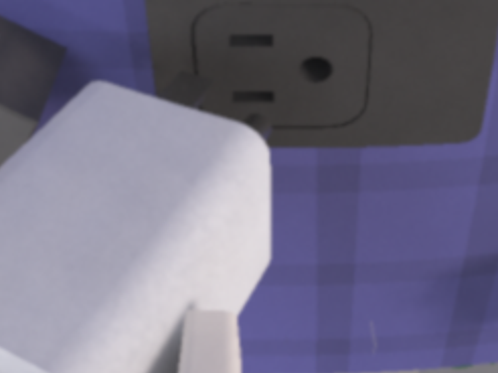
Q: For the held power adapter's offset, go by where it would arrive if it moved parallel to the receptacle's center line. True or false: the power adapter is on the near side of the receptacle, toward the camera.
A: False

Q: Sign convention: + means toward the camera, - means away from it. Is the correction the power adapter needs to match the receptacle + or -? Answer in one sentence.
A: The correction is +.

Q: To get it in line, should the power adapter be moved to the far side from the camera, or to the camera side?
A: To the camera side, 5 mm.

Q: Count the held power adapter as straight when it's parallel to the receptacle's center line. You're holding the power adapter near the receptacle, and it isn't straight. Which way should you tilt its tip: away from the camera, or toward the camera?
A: toward

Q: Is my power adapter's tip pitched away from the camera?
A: Yes.

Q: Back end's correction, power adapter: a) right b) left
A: a

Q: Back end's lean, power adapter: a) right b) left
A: b

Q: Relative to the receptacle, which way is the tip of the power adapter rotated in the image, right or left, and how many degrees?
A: Right, 22 degrees

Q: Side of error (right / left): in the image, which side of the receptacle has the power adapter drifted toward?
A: Left

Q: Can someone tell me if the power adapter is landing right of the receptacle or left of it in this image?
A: It's landing left of it.

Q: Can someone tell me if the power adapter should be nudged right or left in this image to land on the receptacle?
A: It should be nudged right.
